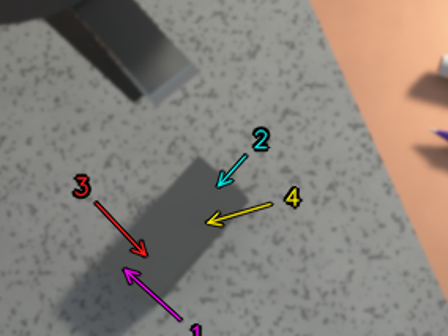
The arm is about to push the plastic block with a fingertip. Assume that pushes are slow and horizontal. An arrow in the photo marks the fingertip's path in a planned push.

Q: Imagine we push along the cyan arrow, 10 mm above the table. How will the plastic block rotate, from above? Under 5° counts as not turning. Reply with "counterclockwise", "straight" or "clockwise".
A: straight
